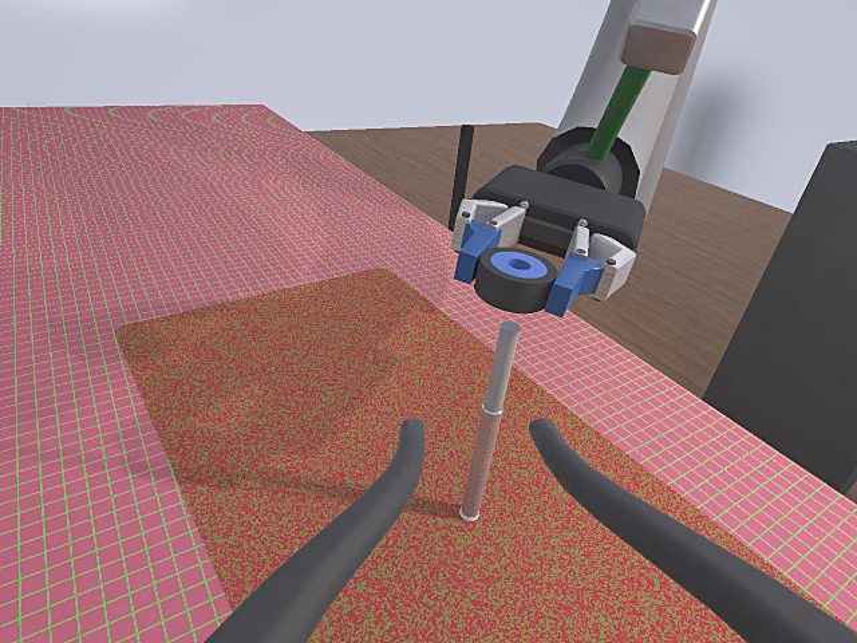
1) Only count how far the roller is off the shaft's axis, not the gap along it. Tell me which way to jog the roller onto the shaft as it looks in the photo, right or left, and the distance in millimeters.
Right, 3 millimeters
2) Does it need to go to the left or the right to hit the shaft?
right
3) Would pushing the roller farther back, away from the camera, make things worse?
Yes
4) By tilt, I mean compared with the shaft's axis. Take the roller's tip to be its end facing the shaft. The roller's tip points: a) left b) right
a
